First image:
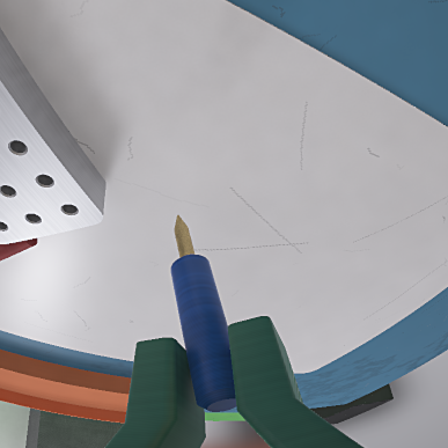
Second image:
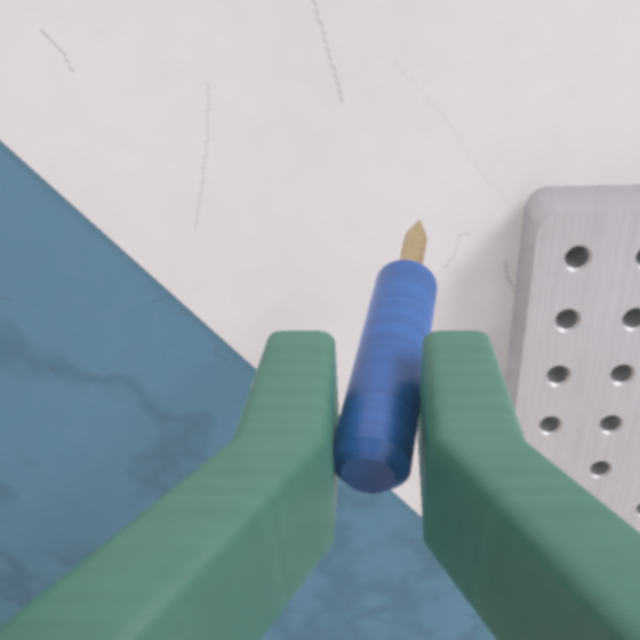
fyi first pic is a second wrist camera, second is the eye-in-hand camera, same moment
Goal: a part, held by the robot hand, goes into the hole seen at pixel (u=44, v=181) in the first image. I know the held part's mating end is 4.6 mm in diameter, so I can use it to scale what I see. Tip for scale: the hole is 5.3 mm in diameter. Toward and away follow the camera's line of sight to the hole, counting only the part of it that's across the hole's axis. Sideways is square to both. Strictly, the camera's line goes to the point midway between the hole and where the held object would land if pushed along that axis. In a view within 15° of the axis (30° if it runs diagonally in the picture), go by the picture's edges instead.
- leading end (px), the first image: (178, 215)
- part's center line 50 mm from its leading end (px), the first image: (208, 342)
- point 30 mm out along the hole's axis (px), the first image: (27, 256)
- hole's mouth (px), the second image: (567, 320)
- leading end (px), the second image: (419, 221)
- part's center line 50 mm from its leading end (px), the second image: (386, 384)
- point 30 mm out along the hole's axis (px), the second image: (601, 396)
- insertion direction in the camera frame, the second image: [0.00, -0.59, 0.81]
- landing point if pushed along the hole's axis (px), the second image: (418, 211)
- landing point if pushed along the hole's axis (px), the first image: (177, 203)

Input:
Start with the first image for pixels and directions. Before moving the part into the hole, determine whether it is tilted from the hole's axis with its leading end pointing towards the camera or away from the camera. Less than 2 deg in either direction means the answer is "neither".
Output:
away

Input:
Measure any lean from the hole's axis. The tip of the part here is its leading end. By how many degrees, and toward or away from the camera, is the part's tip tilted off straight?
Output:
11 degrees, away from the camera.

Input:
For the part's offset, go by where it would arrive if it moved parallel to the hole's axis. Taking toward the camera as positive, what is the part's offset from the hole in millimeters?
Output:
-5.4 mm

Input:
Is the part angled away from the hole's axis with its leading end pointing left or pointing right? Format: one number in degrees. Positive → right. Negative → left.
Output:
-4

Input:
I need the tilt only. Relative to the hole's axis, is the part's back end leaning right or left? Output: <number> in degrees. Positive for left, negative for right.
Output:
-4
